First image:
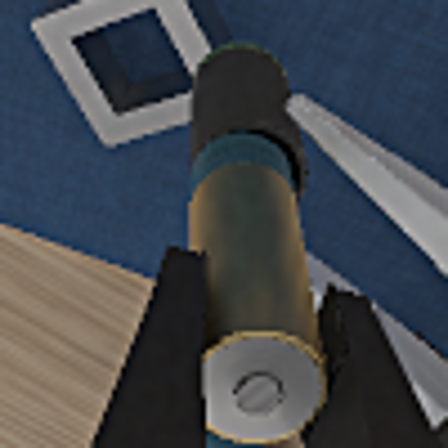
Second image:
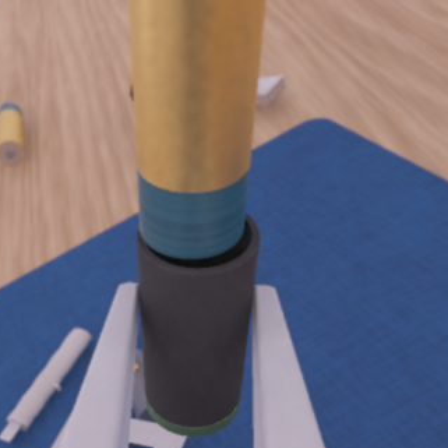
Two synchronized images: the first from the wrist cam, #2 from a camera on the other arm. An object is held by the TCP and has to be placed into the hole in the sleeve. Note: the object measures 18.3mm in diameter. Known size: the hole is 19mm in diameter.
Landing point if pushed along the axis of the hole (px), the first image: [240, 176]
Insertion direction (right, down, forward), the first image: [0.02, -0.54, 0.84]
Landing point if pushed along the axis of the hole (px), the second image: [191, 229]
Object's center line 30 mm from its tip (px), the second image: [195, 56]
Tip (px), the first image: [241, 177]
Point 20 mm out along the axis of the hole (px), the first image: [254, 227]
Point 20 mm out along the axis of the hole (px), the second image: [201, 128]
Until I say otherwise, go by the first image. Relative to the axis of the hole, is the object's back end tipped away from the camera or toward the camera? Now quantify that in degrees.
0 degrees
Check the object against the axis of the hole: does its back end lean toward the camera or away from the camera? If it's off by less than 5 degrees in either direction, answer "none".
none
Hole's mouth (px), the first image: [249, 176]
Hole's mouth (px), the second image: [197, 233]
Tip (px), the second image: [191, 227]
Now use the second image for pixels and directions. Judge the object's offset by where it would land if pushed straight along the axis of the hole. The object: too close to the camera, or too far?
Too far
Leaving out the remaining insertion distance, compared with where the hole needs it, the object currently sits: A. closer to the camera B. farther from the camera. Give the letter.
B
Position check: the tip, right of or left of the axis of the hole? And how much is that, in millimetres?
Left, 1.1 mm
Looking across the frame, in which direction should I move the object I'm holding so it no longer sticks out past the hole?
To the right.
